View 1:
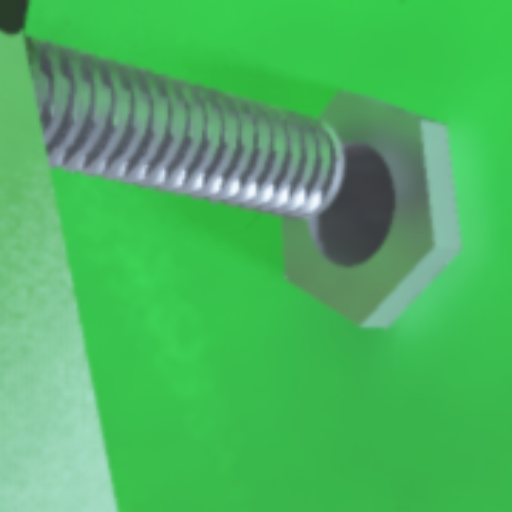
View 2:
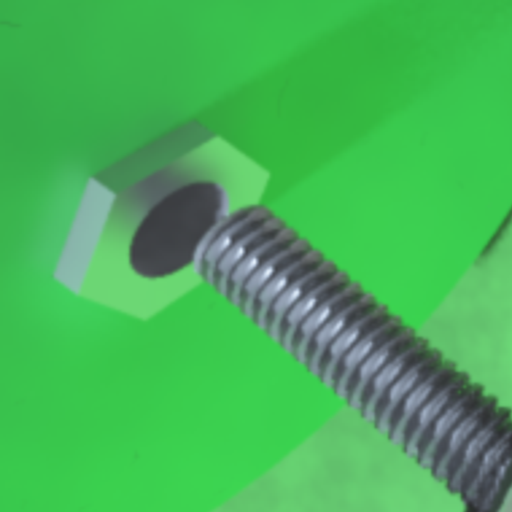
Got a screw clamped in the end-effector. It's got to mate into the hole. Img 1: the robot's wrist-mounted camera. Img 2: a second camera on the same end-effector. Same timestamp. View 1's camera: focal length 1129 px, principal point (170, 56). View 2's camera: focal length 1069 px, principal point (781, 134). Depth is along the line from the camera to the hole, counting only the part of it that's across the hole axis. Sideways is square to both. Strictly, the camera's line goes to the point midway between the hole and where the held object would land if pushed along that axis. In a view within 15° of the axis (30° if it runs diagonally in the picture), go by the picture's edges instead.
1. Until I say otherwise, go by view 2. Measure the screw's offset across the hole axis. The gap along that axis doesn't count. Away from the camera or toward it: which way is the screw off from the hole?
away
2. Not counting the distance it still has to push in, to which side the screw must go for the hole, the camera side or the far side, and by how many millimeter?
To the camera side, 2.6 mm.
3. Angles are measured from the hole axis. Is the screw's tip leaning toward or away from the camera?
It's leaning toward the camera.
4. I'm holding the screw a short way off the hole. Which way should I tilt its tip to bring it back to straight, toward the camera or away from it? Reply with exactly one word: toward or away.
away
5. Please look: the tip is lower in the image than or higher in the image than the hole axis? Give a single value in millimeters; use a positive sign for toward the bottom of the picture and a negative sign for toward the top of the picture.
-1.7
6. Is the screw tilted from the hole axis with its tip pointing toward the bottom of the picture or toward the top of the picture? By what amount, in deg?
up, 4°
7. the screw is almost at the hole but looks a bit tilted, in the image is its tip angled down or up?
its tip is angled up.
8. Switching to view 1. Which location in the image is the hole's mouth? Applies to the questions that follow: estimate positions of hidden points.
(349, 203)
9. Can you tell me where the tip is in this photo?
(308, 169)
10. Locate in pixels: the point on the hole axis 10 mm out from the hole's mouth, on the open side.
(246, 189)
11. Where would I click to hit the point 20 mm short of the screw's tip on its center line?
(96, 116)
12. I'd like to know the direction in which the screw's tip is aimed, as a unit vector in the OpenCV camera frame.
[0.77, 0.23, 0.60]
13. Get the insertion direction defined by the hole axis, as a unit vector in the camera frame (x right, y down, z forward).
[0.81, 0.17, 0.55]
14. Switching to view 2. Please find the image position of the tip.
(231, 239)
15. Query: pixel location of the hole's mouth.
(181, 229)
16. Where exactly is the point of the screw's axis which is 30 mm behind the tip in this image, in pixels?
(489, 457)
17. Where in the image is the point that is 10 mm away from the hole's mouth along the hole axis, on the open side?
(268, 291)
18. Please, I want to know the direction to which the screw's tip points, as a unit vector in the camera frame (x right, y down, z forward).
[-0.80, -0.56, 0.21]
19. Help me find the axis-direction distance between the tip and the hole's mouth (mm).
2.5 mm
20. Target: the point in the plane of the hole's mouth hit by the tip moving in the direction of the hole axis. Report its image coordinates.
(211, 224)
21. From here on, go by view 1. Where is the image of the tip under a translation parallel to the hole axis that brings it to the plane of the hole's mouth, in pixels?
(332, 173)
